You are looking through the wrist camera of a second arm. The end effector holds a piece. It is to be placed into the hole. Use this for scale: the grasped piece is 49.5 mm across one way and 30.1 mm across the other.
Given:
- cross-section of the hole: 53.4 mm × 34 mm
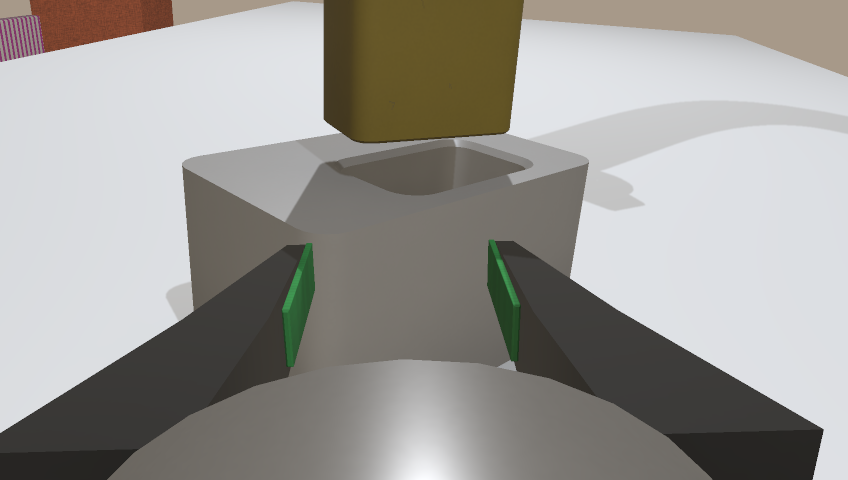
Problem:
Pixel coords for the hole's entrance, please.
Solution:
(436, 163)
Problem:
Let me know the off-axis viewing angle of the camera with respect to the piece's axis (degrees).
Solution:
76°
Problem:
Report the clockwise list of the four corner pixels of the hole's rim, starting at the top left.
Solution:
(330, 163), (456, 138), (536, 163), (410, 196)
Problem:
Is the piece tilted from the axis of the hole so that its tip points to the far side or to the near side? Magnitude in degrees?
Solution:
0°
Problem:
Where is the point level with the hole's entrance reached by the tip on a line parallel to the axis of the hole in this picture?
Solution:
(414, 163)
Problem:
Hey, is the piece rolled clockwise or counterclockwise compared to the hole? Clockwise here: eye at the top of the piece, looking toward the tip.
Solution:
clockwise
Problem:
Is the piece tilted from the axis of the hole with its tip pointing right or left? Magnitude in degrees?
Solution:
0°
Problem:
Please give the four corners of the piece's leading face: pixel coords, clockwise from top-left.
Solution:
(321, 119), (463, 111), (512, 133), (358, 144)
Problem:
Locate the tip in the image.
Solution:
(416, 126)
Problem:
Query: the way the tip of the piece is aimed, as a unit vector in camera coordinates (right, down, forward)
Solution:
[-0.06, 0.92, 0.39]
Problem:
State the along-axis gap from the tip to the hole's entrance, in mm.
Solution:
11.3 mm
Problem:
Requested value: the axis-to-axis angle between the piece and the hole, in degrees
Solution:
0°
